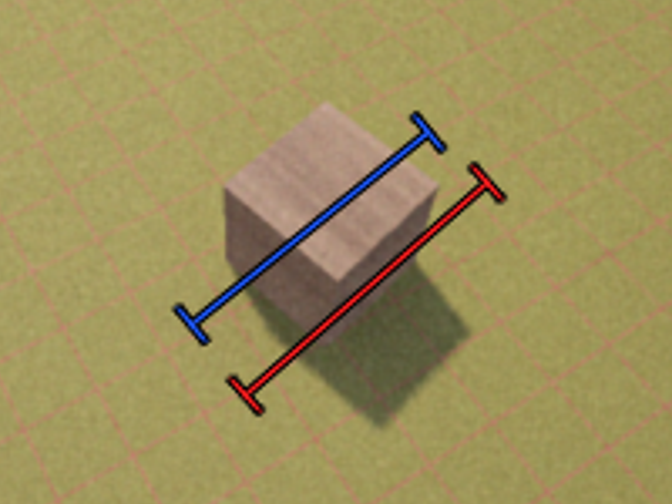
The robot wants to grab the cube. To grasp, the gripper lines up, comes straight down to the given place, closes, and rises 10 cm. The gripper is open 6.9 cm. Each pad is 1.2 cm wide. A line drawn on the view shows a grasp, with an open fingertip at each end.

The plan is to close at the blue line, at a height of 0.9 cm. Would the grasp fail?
No.
